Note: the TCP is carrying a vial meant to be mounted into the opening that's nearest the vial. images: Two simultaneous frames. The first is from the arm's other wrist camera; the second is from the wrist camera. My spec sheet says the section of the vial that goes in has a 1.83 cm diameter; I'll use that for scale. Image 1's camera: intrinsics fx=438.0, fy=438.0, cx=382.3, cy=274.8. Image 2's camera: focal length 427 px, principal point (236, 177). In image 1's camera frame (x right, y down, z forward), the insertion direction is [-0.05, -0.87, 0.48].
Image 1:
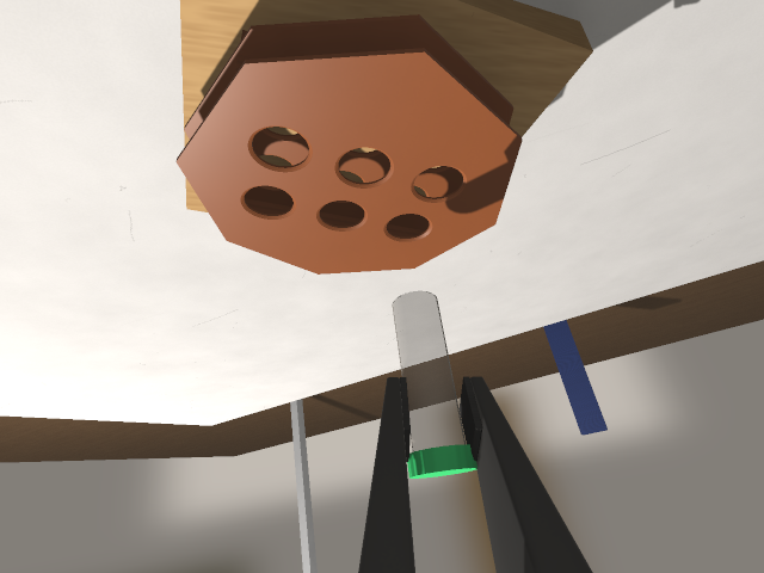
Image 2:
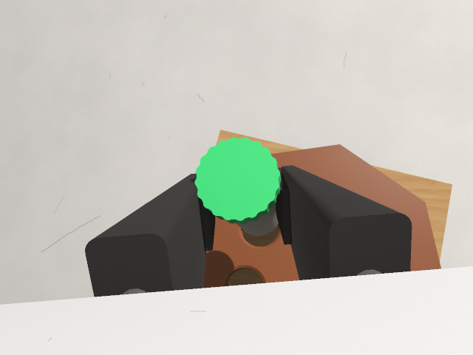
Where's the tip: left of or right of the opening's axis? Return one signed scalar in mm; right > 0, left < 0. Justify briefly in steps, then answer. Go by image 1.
Tip at (414, 300), opening at (408, 228)
Gap along the axis ≈ 34.2 mm
Pushed straight in, it lands at (408, 230)
Its miss has a component of 0.2 px left
Scale that way ≈ 2.29 px/mm
Offset = 0.2 / 2.29 = 0.1 mm
Answer: -0.1
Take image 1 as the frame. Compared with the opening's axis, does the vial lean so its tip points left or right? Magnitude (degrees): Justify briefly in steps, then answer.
Tip at (414, 300)
50 mm back along its center line: (436, 429)
If it were straight, that would be at (425, 430)
The difference has a component of 10.2 px right
At about 2.9 px/mm, that's 10.2 / 2.9 = 3.5 mm
Its rear end leans asin(3.5 / 50) = 4° that way, so its tip points left
Answer: Left, 4°
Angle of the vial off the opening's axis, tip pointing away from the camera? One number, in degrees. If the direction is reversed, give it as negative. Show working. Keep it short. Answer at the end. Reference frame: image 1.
If it were straight, the vial would be seen about 65° from end-on
It's seen about 65° from end-on
Its rear end leans 65 - 65 = 0°
Answer: 0
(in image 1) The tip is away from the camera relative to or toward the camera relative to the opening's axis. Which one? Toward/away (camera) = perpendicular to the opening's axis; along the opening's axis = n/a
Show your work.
Tip at (414, 300), opening at (408, 228)
Gap along the axis ≈ 34.2 mm
Pushed straight in, it lands at (408, 230)
Its miss has a component of 1.5 px away from the camera
Scale that way ≈ 1.31 px/mm
Offset = 1.5 / 1.31 = 1.1 mm
Answer: Away
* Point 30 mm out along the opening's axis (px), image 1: (413, 289)
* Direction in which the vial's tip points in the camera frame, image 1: [-0.12, -0.87, 0.48]
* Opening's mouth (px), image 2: (260, 226)
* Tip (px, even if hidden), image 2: (258, 213)
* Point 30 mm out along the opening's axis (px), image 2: (258, 218)
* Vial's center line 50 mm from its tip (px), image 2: (243, 188)
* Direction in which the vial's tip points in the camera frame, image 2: [0.14, 0.23, 0.96]
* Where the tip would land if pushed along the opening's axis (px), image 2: (259, 224)
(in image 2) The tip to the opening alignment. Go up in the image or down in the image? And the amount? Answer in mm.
Down, 1.2 mm
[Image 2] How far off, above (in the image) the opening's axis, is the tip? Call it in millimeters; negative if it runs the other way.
1.2
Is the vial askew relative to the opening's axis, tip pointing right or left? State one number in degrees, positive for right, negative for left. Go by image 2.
4
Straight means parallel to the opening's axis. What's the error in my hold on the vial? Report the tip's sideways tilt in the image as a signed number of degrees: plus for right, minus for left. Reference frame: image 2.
4°
